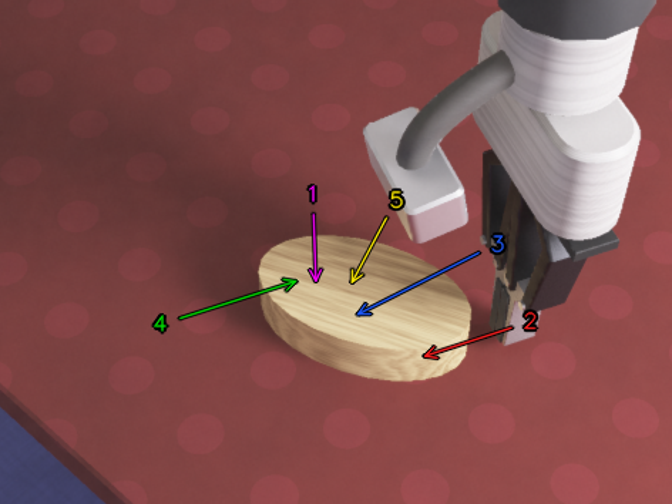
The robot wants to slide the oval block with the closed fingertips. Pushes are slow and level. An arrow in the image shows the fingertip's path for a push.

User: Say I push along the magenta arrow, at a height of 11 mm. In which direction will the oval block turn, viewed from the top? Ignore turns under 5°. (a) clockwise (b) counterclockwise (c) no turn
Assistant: b
